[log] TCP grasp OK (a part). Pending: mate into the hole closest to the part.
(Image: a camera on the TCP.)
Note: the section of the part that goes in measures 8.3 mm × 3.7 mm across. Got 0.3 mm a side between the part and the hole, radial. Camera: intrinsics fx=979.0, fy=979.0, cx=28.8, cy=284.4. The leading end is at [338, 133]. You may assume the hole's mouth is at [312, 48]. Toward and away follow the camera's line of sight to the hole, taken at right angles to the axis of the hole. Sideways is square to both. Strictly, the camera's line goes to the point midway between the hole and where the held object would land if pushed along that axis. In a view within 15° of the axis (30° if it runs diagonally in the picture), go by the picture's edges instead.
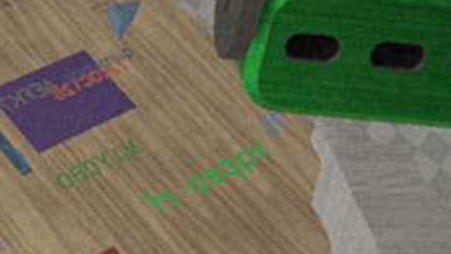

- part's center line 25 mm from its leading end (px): [386, 231]
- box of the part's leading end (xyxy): [311, 123, 364, 144]
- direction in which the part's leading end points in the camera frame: [-0.01, -0.63, 0.78]
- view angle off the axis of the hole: 28.4 deg
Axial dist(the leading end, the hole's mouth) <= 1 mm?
no
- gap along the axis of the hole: 26 mm
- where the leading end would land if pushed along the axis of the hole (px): [301, 58]
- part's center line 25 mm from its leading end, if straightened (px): [384, 228]
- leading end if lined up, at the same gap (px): [351, 122]
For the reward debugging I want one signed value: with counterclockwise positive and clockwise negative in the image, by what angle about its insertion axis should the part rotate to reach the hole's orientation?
-4.4°
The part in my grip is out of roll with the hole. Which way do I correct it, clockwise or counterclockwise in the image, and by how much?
Clockwise, by 4.4°.
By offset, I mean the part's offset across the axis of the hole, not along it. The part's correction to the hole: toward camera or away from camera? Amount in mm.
Toward camera, 1 mm.
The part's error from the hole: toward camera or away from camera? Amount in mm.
Away from camera, 1 mm.
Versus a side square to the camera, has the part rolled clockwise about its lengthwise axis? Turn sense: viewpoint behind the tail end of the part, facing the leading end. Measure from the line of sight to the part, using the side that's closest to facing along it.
yes
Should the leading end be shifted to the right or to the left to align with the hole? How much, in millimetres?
right, 2 mm
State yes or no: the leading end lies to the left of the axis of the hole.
yes
